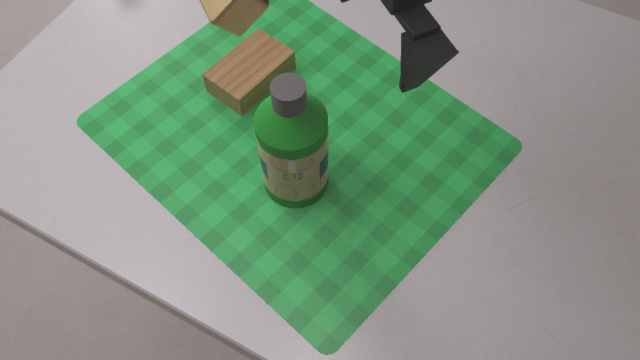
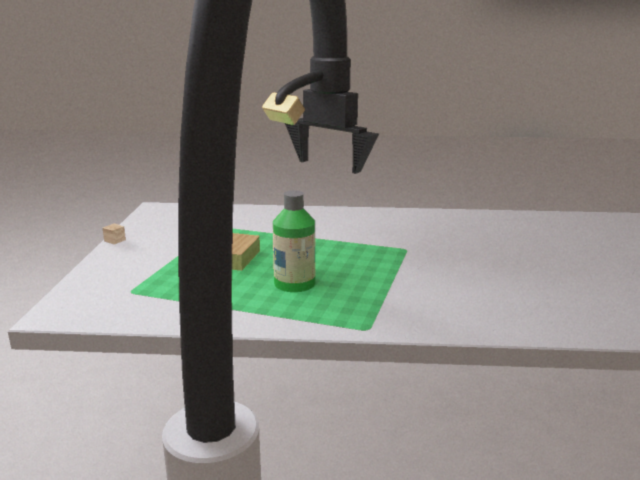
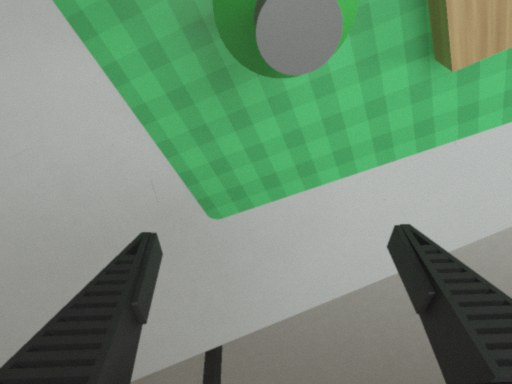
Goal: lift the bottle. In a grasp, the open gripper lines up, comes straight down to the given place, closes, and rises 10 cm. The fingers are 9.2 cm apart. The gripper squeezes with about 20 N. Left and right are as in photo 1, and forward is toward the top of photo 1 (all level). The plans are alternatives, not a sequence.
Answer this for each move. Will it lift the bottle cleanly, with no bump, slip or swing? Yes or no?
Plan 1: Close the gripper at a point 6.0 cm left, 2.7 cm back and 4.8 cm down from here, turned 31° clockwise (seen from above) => Yes
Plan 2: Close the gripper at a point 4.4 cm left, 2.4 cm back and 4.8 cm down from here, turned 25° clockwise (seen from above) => No
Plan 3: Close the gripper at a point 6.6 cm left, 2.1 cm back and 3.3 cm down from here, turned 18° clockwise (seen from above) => Yes
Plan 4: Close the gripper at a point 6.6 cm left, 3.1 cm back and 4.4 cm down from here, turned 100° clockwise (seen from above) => Yes
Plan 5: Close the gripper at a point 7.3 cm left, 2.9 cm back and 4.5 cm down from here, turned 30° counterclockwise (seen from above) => Yes
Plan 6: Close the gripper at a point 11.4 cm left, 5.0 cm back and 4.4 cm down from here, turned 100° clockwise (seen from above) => No
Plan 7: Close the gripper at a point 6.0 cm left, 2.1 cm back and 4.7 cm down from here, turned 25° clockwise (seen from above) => Yes
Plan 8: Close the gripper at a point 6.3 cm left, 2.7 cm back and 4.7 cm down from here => Yes
